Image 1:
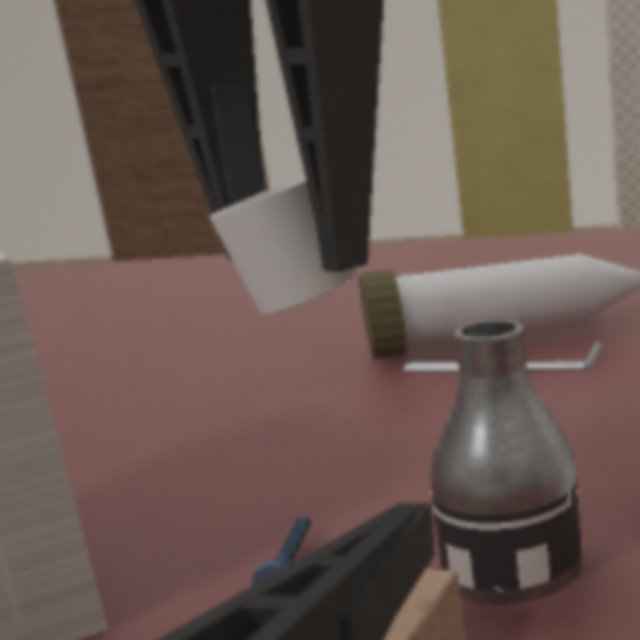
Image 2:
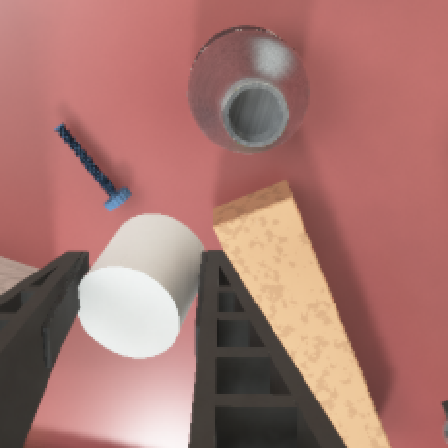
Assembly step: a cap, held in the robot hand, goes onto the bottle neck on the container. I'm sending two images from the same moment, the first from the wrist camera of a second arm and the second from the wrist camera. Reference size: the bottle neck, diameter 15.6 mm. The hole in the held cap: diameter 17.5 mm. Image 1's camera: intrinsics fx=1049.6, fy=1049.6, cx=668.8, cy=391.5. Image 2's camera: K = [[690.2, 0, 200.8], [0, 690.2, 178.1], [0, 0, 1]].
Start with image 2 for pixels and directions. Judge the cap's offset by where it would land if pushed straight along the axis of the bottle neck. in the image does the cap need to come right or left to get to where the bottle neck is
right
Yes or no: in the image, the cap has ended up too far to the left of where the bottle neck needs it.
Yes
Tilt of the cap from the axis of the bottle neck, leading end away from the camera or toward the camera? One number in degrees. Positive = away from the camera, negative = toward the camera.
-11
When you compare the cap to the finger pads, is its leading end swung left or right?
right
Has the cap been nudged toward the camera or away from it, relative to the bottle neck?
Away from it
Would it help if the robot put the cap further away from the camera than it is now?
No
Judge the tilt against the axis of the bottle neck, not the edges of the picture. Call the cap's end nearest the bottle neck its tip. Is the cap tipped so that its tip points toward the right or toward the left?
Its tip points toward the right.
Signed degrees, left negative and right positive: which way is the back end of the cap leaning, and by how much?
-14°
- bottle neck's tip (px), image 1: (488, 329)
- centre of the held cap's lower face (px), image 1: (311, 291)
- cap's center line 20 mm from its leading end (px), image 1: (266, 203)
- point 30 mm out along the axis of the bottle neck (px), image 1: (475, 197)
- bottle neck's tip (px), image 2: (255, 115)
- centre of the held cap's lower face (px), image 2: (160, 256)
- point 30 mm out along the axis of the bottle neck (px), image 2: (264, 143)
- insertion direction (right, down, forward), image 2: [0.02, -0.27, 0.96]
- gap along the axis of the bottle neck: 14 mm
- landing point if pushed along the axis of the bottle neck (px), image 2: (164, 234)
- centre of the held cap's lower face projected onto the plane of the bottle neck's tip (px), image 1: (321, 353)
